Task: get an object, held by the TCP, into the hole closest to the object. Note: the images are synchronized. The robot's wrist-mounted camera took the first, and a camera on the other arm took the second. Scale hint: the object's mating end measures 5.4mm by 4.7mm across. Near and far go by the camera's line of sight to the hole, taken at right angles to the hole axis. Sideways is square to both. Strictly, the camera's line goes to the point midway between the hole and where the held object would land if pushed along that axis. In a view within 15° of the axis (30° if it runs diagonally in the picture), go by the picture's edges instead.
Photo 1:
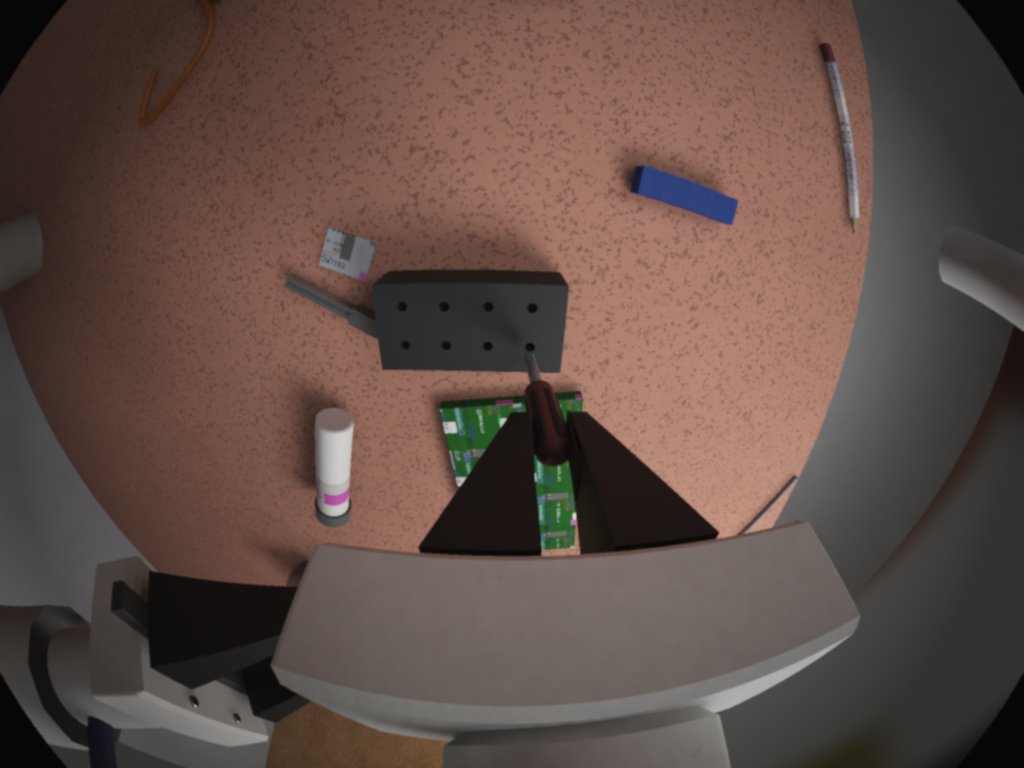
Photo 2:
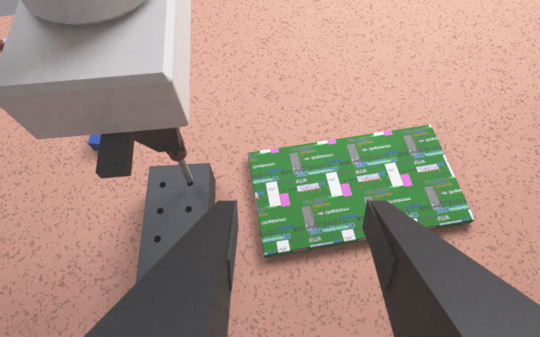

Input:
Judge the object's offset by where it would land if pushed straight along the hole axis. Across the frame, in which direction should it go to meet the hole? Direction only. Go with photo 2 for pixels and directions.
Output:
left
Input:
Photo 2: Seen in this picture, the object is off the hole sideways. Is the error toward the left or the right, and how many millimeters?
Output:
Toward the right, 0.9 mm
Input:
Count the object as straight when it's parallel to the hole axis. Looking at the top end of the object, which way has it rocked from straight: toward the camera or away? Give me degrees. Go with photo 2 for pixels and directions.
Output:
Away from the camera, 3°
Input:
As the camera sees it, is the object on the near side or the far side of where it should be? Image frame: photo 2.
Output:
the near side
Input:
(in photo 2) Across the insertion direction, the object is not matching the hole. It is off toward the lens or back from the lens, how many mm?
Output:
Toward the lens, 1.4 mm.
